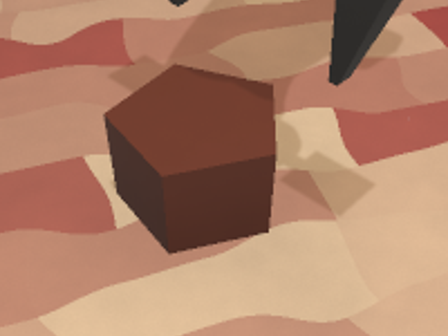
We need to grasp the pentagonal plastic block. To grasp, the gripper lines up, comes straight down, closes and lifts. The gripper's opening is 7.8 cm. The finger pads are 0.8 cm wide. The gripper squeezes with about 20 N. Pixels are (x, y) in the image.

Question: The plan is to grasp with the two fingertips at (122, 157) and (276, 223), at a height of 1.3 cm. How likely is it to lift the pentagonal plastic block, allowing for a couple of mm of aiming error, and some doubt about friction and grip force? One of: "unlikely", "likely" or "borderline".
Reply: likely
